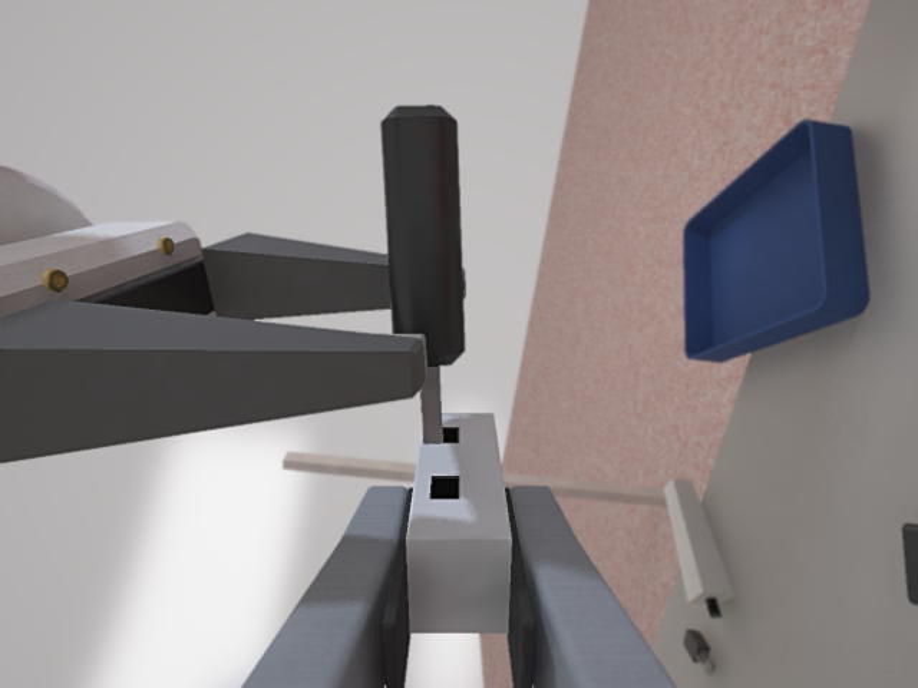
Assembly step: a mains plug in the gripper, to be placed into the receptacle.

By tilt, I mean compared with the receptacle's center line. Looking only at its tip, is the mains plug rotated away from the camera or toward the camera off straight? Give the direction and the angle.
Toward the camera, 10°
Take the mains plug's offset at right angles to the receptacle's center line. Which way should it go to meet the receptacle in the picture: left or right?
Right
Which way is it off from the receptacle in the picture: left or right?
Left
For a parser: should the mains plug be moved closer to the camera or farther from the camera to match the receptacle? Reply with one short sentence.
It should be moved closer to the camera.
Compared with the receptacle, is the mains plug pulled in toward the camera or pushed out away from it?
Pushed out
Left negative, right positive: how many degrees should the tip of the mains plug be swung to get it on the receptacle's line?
-2°
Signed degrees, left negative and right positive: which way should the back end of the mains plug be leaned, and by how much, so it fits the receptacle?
+2°
